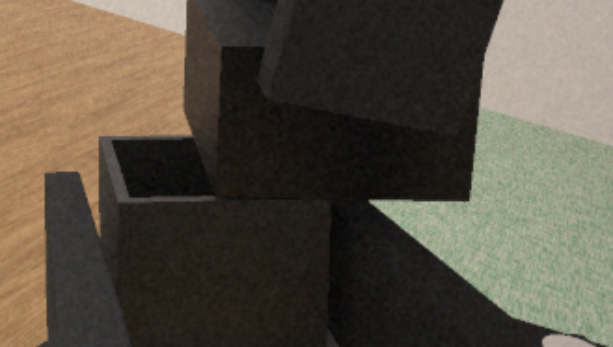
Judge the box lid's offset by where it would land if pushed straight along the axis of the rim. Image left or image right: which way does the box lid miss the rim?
Image right

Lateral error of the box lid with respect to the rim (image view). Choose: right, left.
Right

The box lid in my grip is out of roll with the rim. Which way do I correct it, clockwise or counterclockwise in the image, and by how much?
Counterclockwise, by 3°.

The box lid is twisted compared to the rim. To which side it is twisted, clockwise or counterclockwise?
Clockwise

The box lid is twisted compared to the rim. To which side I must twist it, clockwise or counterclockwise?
Counterclockwise

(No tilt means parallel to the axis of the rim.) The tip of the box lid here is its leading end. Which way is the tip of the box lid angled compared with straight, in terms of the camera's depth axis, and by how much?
Away from the camera, 4°

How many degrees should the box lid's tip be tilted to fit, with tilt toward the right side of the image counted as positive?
2°

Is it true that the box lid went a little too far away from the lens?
Yes

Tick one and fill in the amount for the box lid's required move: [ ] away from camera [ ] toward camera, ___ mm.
Toward camera, 5.4 mm
